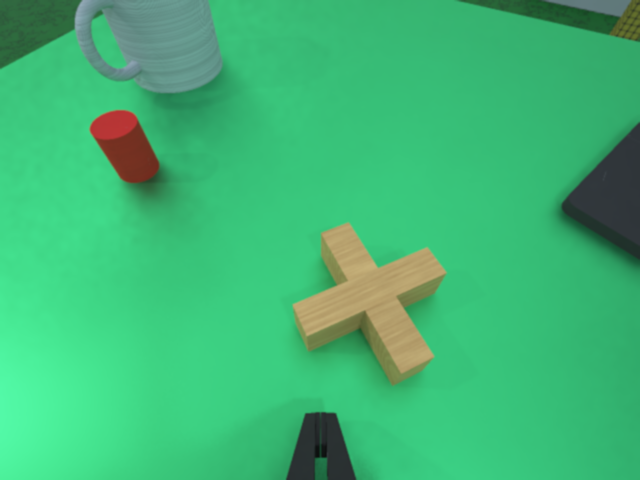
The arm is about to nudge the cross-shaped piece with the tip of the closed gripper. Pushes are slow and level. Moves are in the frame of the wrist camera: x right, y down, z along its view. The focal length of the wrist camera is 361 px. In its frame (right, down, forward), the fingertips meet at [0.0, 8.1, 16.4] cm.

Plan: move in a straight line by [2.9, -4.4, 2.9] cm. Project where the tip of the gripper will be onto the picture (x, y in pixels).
[375, 309]

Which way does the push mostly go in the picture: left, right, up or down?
up

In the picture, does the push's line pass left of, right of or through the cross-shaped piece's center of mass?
Right of it

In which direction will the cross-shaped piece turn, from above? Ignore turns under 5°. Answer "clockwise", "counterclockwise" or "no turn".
counterclockwise
